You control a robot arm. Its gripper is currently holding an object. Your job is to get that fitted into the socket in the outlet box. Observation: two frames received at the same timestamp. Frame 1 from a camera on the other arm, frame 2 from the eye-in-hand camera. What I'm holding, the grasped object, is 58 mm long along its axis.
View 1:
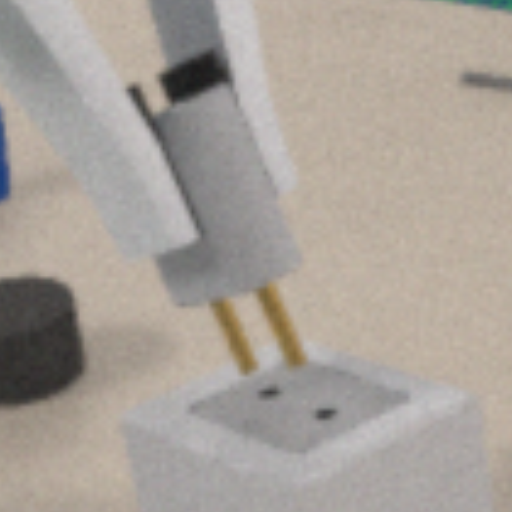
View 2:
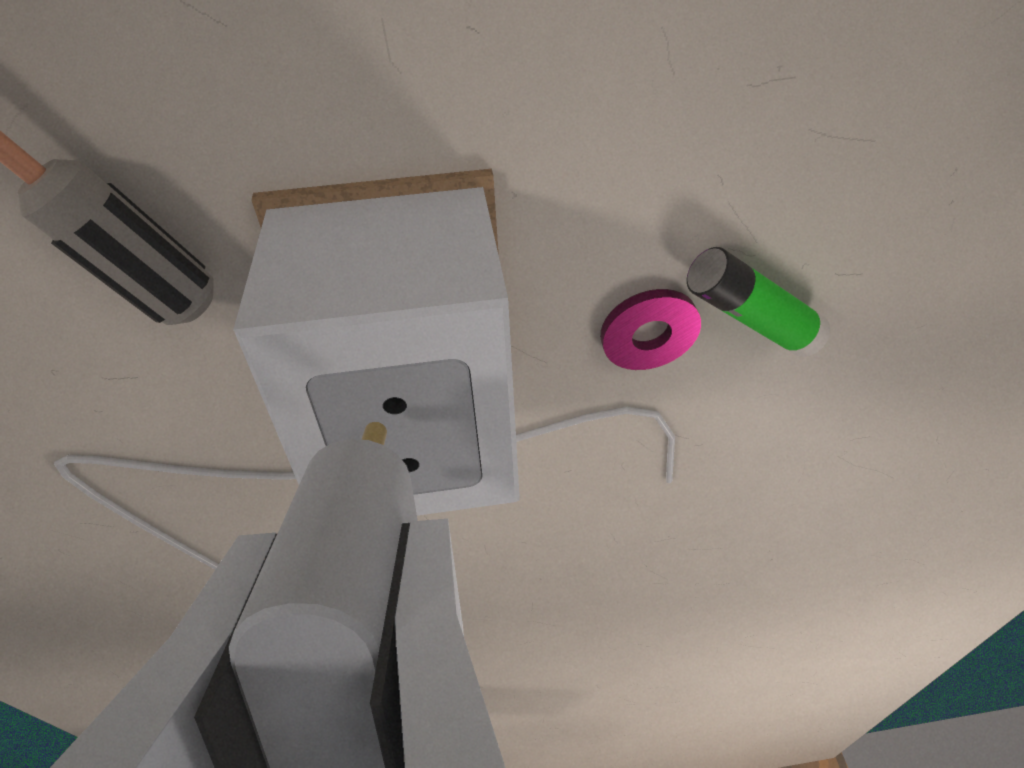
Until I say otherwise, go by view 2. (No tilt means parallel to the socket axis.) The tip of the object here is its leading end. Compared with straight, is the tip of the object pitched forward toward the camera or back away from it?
The tip is pitched back away from the camera.

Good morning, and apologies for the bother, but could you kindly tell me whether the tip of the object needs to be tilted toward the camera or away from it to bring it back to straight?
Toward

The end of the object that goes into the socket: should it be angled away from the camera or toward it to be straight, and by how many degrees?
Toward the camera, 17°

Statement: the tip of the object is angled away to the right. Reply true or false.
true

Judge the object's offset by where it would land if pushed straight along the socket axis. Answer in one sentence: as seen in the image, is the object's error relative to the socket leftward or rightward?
Its error is leftward.
